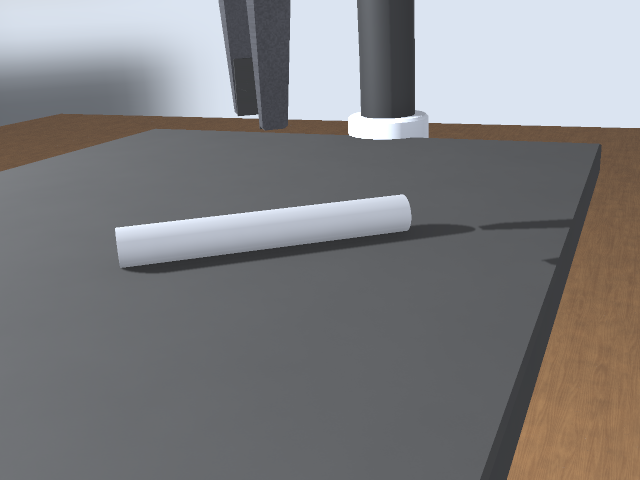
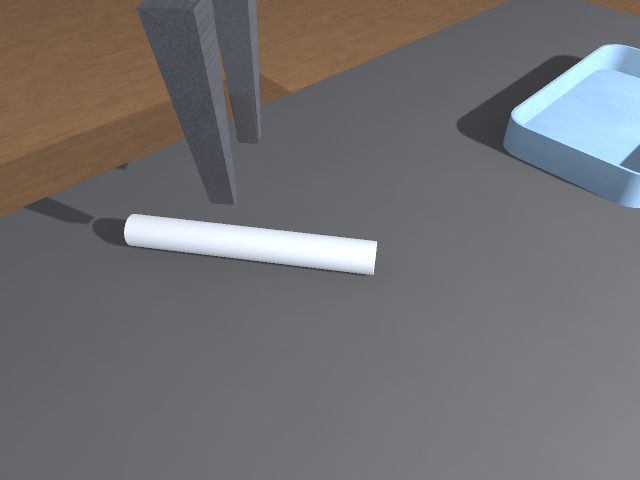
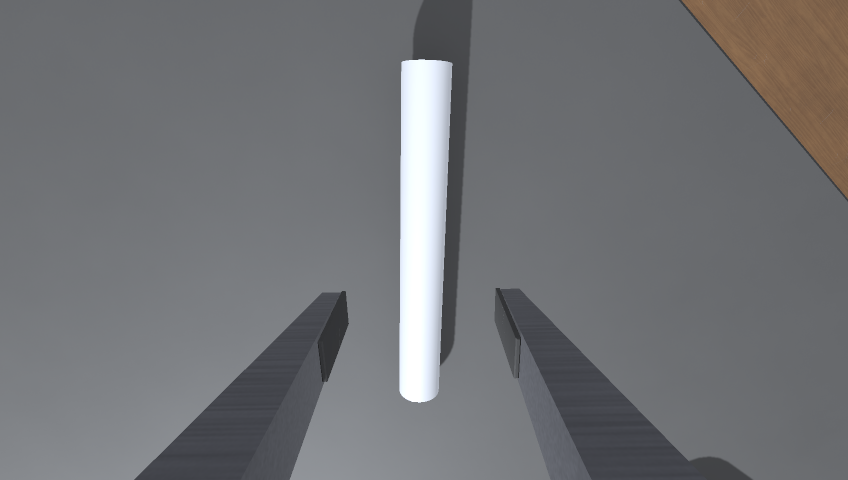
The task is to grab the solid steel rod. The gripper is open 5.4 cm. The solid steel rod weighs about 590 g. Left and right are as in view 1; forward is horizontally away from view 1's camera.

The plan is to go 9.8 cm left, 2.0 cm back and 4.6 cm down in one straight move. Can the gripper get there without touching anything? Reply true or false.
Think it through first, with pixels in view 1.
Path of the gripper's tip: (259, 121) to (91, 214)
Height above the table: 7.7 cm to 3.1 cm
Nothing is in the way.
Answer: true
